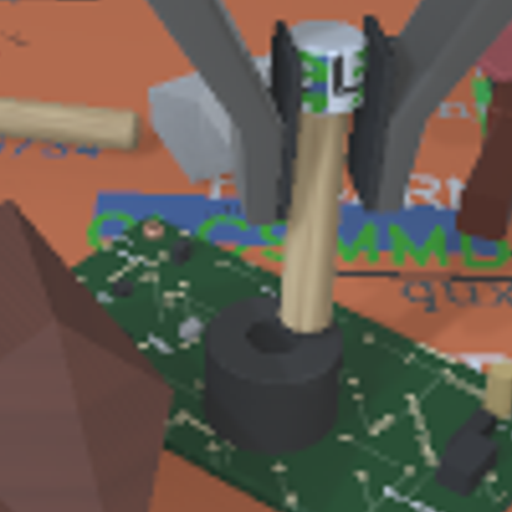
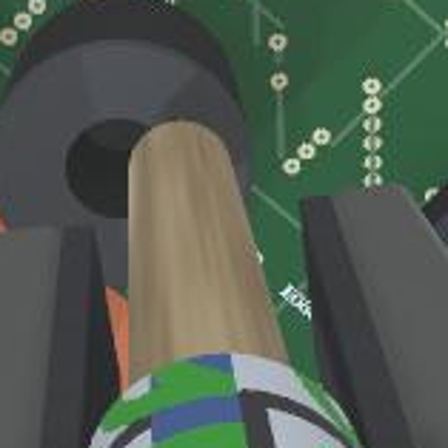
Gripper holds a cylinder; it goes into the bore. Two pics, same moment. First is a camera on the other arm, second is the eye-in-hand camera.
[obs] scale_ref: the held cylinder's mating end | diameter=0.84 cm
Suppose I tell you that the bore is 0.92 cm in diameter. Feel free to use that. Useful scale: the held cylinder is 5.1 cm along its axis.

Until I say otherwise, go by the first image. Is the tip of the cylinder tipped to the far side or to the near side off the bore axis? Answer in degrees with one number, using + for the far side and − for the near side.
-5

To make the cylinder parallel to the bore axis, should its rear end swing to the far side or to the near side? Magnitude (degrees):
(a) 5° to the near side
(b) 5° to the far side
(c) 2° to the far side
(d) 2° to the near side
a

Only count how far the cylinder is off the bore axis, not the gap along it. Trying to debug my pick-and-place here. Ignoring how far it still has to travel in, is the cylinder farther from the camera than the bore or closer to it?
Farther

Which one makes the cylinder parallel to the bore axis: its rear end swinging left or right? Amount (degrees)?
0°
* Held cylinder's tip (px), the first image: (305, 320)
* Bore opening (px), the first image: (274, 336)
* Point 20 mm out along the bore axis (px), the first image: (280, 236)
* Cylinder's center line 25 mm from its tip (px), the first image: (315, 187)
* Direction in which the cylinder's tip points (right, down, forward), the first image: [-0.01, 0.85, 0.52]
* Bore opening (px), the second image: (119, 169)
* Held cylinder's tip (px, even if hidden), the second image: (179, 167)
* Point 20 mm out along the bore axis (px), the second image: (111, 294)
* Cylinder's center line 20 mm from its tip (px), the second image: (194, 273)
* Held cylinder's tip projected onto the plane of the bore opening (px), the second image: (178, 156)
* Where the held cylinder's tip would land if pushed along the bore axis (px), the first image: (304, 331)
